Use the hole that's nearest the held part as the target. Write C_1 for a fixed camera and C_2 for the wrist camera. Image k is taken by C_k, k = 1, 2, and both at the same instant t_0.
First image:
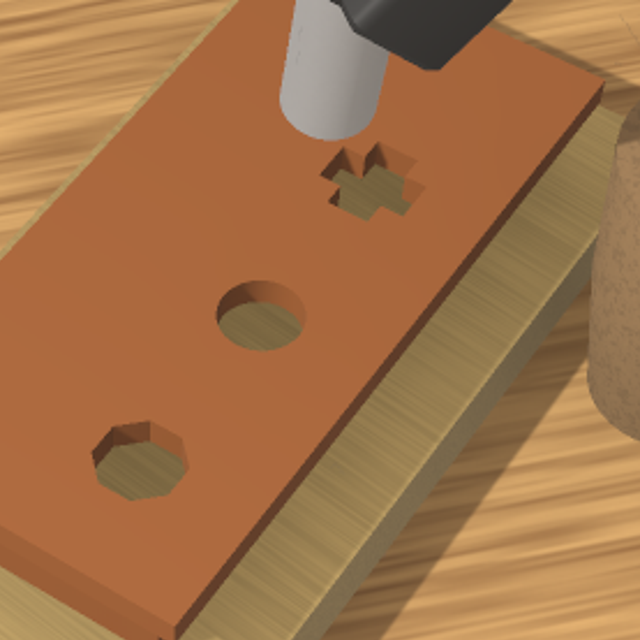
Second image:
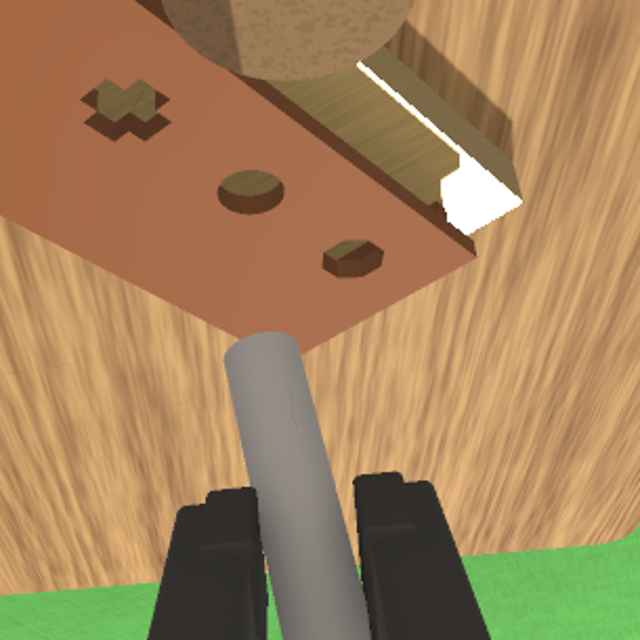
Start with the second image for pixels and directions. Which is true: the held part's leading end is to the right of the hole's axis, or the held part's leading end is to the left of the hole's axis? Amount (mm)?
0.1 mm left
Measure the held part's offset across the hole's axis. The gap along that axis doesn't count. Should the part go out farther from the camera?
Yes
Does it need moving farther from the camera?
Yes.
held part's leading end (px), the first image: [328, 99]
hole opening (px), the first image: [261, 315]
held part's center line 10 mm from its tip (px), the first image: [339, 44]
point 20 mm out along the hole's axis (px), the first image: [269, 209]
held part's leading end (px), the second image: [261, 354]
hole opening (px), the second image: [251, 192]
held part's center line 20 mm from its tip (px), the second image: [290, 474]
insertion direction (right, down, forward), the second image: [-0.11, -0.81, 0.58]
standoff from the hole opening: 36.7 mm
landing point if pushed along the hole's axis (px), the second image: [249, 168]
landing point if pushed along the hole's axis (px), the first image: [306, 305]
